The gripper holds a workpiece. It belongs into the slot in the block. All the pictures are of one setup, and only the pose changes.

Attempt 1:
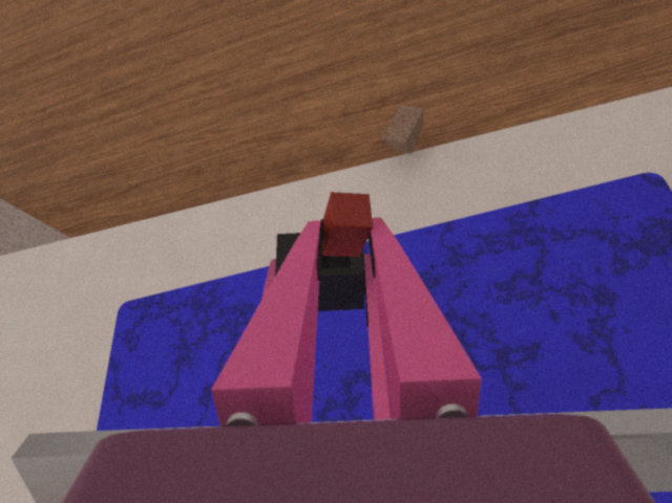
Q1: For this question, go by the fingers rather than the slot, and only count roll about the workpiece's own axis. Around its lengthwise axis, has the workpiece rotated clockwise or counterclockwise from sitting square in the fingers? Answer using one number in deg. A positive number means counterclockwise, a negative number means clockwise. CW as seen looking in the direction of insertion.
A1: 1.8
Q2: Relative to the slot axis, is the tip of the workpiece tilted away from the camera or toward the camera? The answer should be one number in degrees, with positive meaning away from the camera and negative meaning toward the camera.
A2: 1.7
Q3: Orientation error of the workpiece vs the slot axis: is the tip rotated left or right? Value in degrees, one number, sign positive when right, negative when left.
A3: -13.1
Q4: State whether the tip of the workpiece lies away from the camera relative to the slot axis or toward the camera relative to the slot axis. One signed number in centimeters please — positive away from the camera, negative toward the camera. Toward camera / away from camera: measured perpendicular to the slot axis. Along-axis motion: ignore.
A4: -0.86
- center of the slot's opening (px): [333, 253]
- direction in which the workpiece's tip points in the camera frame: [-0.18, 0.48, 0.86]

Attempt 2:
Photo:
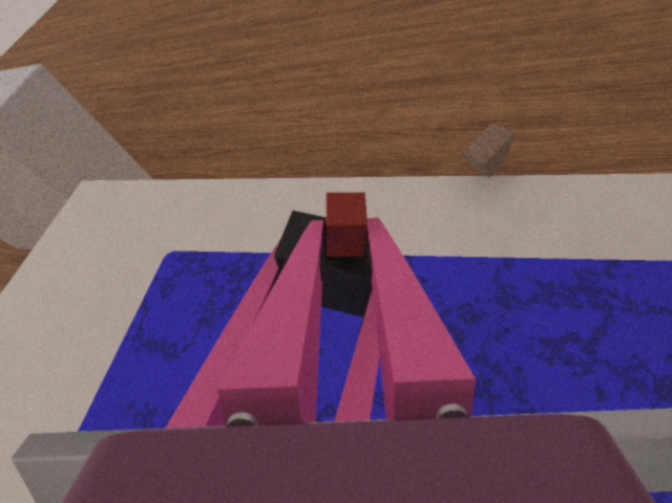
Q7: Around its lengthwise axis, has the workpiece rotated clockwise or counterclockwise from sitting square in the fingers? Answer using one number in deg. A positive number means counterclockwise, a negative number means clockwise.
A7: -0.1
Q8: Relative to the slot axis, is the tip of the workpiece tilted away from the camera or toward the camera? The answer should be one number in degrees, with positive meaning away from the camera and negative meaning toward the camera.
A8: 1.6
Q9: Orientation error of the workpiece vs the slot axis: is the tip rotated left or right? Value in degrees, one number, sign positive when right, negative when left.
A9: -4.0
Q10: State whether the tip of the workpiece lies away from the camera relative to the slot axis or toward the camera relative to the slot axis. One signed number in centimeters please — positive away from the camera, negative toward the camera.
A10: 0.00
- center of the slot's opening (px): [344, 246]
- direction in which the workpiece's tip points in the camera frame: [-0.02, 0.49, 0.87]

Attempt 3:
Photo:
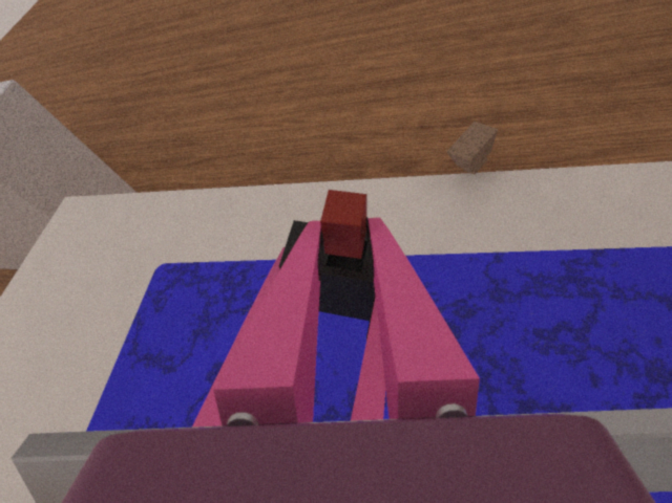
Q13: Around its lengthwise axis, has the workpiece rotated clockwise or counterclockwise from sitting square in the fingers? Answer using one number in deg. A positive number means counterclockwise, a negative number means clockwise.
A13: -12.4
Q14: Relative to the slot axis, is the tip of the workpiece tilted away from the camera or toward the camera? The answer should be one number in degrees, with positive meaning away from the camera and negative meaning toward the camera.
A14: 0.0
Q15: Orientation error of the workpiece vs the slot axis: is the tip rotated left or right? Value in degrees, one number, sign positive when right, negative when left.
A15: 0.0
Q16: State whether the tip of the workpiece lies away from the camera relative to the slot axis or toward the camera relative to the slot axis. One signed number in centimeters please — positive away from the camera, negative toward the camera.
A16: 0.00
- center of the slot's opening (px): [347, 253]
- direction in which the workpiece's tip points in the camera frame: [0.05, 0.51, 0.86]

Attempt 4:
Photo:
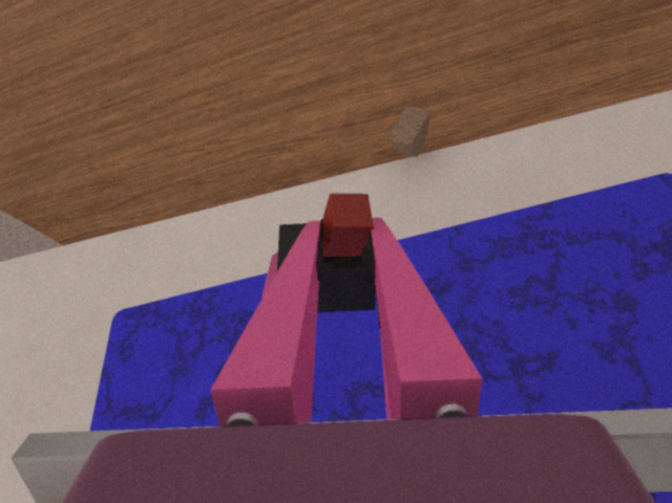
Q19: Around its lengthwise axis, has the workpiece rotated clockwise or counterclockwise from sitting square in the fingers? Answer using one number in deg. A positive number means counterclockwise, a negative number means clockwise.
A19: 4.5
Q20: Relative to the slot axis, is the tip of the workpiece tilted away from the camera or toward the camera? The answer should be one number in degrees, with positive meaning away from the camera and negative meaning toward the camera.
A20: 4.2
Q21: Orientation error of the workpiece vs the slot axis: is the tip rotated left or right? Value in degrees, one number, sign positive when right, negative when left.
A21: -12.8
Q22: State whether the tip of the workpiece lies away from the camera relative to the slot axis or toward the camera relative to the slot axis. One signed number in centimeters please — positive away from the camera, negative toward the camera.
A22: -0.15
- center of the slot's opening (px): [342, 245]
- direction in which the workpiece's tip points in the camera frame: [-0.18, 0.46, 0.87]

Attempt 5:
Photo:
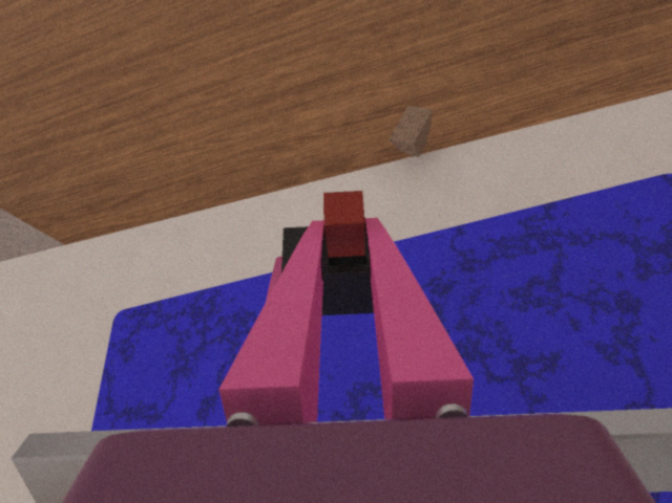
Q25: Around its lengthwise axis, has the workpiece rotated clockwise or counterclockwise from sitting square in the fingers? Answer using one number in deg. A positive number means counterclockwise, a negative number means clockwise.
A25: 0.0
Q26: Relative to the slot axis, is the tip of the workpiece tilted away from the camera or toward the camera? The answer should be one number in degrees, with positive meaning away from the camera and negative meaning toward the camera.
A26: 0.0
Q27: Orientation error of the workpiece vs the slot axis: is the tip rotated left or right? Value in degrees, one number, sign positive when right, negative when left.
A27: 0.0
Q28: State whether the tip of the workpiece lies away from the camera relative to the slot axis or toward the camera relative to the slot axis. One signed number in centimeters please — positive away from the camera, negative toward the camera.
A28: 0.00
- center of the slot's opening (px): [346, 249]
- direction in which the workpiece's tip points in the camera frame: [0.05, 0.51, 0.86]

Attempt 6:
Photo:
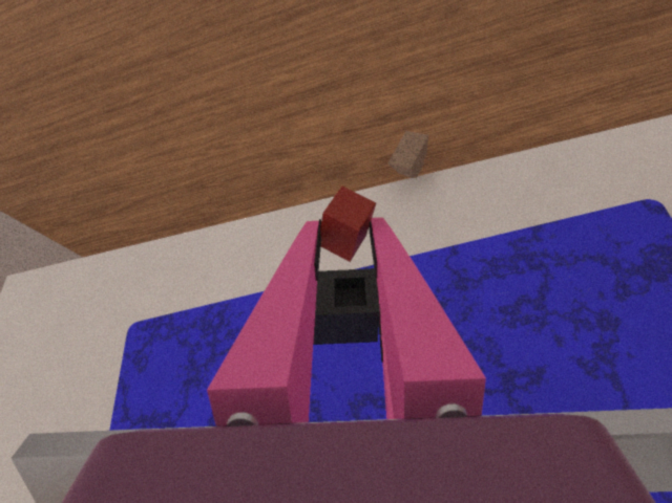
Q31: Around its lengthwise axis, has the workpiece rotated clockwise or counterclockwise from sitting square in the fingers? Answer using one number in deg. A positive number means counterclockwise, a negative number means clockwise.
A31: -29.9
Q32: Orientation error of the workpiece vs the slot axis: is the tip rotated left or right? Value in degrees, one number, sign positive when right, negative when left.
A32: -9.3
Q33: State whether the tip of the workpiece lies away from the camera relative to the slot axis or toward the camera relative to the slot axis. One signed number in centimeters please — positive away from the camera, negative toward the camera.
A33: 0.20
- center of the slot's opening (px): [350, 291]
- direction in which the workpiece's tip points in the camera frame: [-0.12, 0.51, 0.85]

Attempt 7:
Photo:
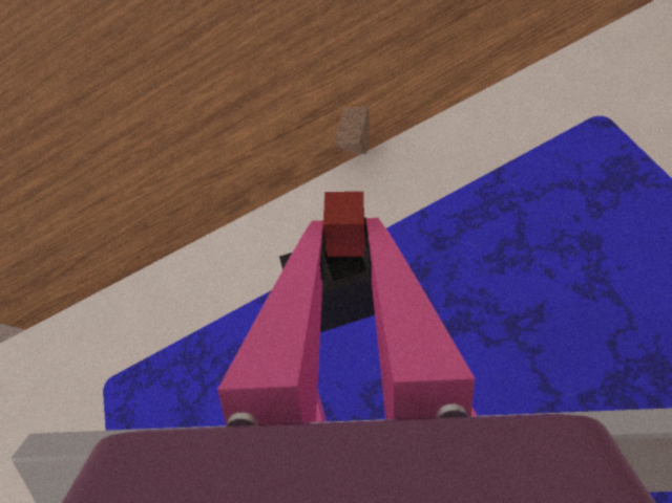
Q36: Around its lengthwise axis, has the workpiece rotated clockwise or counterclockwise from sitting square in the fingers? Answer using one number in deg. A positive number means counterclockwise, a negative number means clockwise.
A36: -2.9
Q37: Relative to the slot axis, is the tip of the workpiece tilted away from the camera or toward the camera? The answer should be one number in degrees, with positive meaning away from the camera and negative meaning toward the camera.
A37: -0.2
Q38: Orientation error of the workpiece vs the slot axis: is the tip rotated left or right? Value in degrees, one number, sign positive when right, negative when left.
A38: -2.7
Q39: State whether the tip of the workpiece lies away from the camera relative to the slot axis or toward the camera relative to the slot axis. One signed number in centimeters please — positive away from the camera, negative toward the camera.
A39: 0.03
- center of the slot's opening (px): [344, 261]
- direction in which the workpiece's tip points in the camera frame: [0.05, 0.51, 0.86]
